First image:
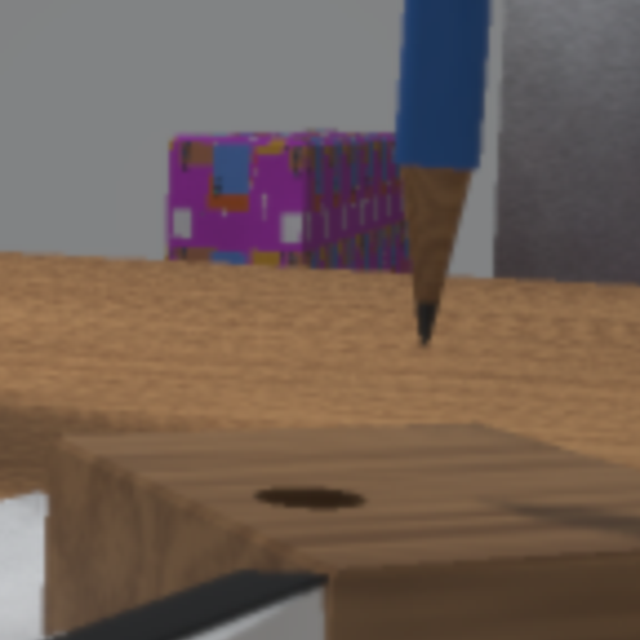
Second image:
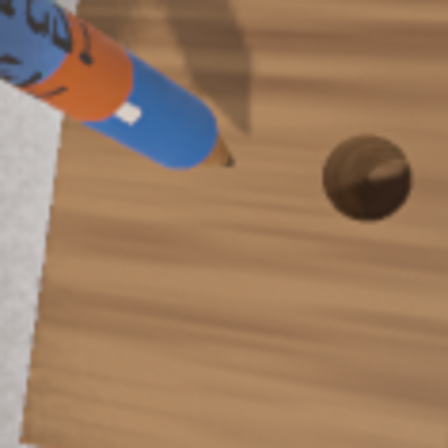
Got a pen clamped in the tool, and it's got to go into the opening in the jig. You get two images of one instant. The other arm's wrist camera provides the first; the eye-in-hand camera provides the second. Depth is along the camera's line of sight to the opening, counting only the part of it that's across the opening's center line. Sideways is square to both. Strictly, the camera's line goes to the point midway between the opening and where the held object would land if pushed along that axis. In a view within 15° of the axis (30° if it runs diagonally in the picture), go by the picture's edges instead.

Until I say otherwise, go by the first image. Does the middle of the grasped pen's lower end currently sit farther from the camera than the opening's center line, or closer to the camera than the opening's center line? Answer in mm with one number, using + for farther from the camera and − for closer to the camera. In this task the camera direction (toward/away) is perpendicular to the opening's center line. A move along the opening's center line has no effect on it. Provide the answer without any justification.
+9.0

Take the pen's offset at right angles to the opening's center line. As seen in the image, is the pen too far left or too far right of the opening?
Too far right

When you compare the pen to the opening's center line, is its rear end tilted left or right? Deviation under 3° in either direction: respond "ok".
ok

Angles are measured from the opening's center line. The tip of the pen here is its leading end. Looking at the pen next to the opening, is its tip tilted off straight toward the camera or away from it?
Its tip is tilted off away from the camera.
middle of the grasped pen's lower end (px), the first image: (424, 345)
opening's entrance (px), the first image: (310, 497)
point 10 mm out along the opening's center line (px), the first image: (313, 416)
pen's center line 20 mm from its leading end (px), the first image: (435, 187)
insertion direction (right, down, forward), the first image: [-0.04, 1.00, 0.05]
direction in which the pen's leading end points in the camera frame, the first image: [-0.06, 0.99, 0.09]
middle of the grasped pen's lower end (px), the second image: (231, 162)
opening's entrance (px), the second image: (366, 178)
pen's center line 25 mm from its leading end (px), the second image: (175, 128)
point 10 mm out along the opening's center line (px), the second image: (351, 169)
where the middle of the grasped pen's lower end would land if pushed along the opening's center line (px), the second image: (266, 178)
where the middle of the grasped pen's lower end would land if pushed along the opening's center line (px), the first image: (418, 490)
